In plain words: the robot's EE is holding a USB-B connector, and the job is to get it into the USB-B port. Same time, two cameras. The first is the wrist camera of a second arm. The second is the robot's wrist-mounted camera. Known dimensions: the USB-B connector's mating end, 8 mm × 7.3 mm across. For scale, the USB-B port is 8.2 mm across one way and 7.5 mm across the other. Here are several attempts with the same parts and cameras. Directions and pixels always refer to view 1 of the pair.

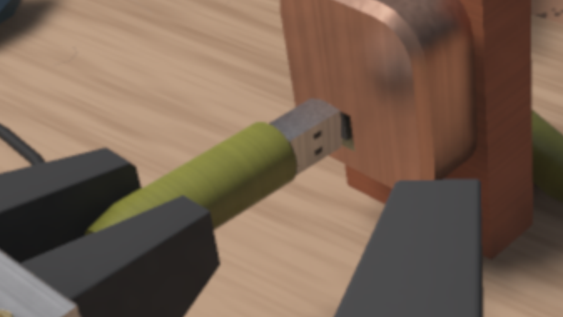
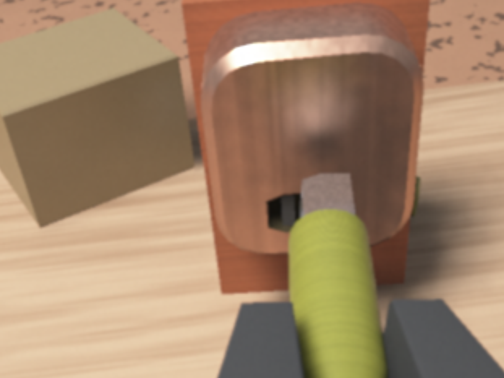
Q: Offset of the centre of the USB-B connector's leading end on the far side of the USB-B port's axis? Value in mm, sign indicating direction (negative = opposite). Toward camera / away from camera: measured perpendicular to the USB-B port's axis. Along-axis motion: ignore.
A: -10.0
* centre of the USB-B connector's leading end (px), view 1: [327, 119]

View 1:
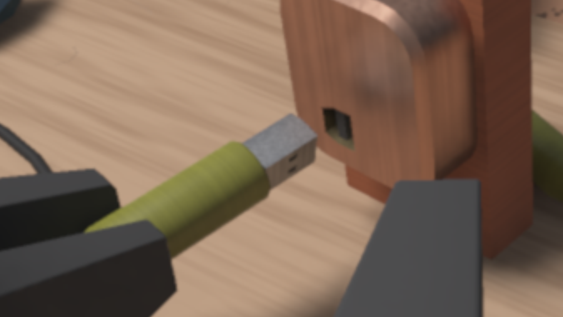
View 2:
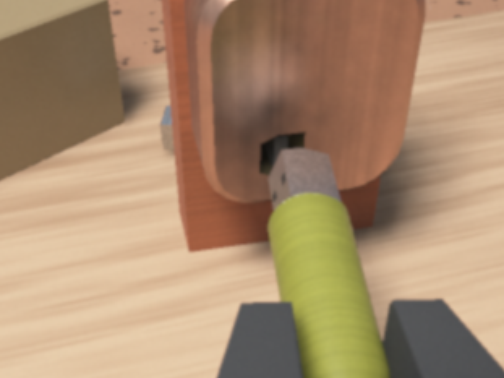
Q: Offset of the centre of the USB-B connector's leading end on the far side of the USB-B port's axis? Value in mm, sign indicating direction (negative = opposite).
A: -2.4
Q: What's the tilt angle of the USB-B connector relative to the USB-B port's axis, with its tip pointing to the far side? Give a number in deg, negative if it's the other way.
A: -7
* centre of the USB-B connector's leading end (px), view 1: [304, 134]

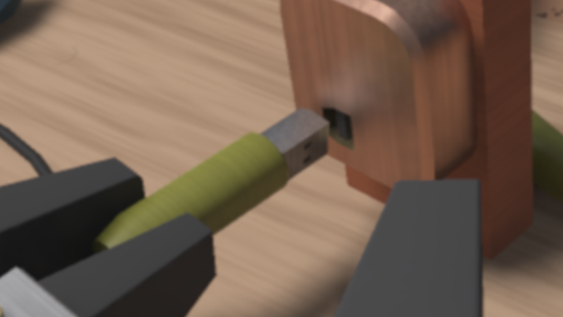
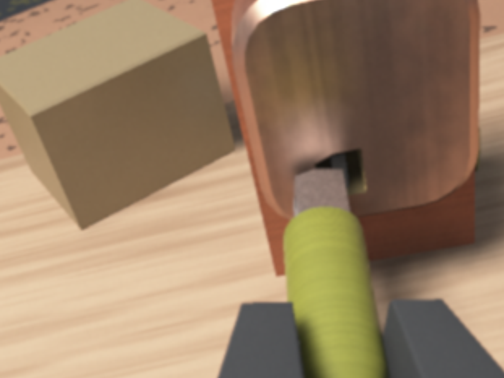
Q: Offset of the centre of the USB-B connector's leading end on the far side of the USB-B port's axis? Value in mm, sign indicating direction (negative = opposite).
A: 3.4
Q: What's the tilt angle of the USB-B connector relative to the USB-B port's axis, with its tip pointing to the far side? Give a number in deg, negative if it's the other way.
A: 0
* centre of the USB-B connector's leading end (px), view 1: [315, 127]

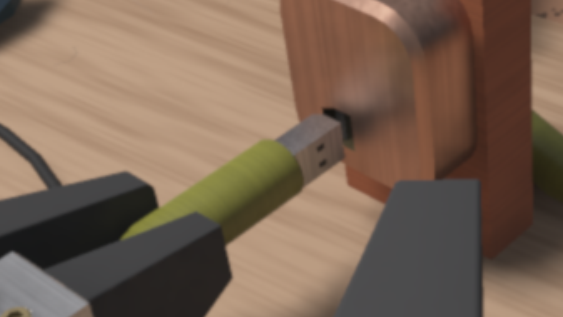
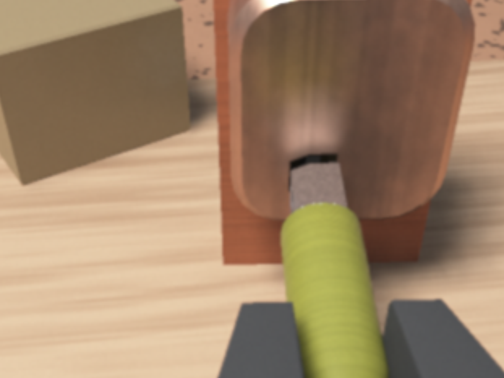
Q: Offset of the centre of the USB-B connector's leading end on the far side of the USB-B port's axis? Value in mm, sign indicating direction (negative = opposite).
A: 0.0
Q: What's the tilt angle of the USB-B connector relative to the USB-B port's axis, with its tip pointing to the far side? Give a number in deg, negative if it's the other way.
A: 0
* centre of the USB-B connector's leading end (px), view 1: [329, 133]

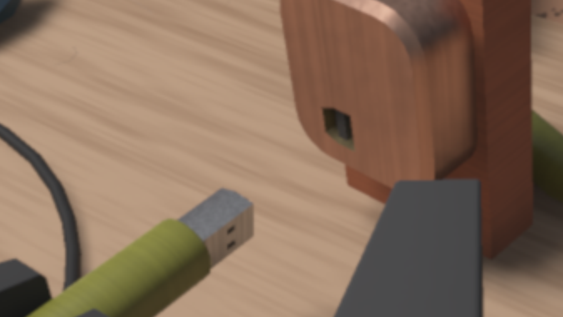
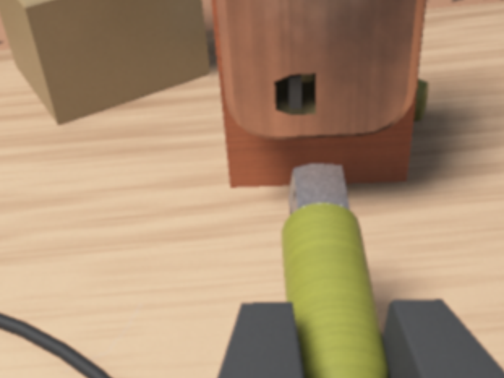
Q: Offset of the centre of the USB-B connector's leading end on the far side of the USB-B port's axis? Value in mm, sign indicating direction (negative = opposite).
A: -2.0
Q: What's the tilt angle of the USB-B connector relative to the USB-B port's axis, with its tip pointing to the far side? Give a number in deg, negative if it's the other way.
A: 3
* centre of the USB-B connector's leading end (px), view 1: [238, 208]

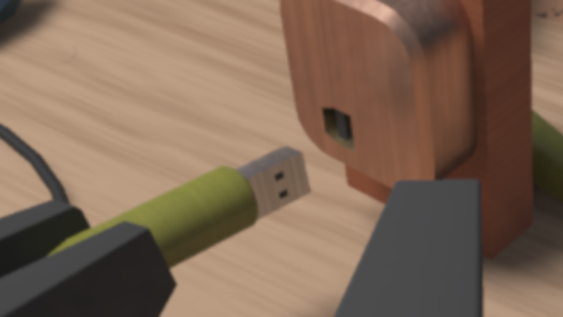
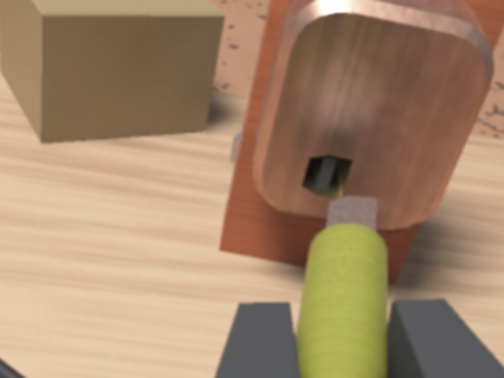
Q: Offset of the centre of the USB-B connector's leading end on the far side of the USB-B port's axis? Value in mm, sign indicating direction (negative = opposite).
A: -3.5
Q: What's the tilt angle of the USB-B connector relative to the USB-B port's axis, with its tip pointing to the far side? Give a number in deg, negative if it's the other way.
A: -2
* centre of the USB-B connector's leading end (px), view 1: [295, 166]
